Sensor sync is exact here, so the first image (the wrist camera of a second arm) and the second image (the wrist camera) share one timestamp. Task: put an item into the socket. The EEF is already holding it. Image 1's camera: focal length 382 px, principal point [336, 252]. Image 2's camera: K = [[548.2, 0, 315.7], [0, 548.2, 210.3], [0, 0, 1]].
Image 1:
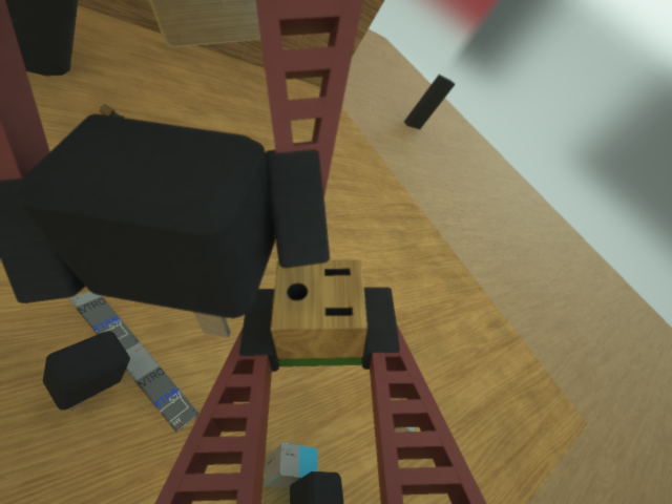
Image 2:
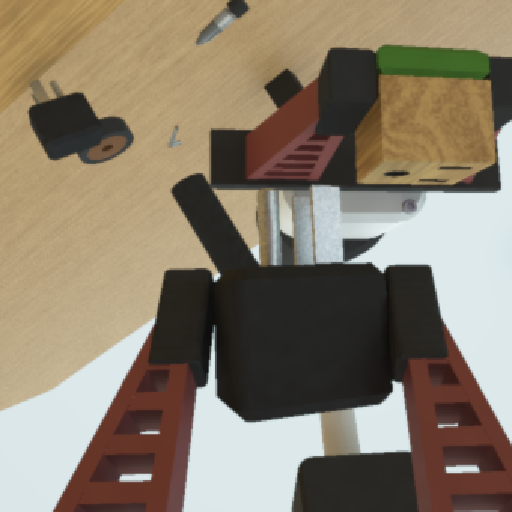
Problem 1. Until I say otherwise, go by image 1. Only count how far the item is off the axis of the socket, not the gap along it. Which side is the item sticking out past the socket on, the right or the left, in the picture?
left
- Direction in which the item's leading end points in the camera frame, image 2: [-0.05, -0.99, 0.14]
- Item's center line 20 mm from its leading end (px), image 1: [186, 258]
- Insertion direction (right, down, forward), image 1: [-0.01, 0.63, 0.78]
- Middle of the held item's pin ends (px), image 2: [292, 190]
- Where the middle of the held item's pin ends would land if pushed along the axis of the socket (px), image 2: [292, 178]
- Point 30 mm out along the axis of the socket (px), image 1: [316, 212]
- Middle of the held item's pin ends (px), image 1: [206, 307]
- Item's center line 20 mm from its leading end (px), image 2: [297, 280]
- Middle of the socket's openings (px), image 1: [319, 291]
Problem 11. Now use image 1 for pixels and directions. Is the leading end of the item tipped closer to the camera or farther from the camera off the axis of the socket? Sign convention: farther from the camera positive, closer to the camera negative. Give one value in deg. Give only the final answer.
1
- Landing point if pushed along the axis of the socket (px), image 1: [209, 313]
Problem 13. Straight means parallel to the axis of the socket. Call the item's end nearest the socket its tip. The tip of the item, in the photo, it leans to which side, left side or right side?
left
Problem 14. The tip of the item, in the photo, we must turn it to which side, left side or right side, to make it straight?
right
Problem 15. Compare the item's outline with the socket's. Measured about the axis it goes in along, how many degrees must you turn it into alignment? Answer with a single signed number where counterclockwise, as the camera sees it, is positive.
+11 degrees
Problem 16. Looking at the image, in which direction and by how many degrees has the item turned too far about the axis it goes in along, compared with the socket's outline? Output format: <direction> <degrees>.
clockwise 11
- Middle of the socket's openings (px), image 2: [421, 174]
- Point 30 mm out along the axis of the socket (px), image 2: [428, 310]
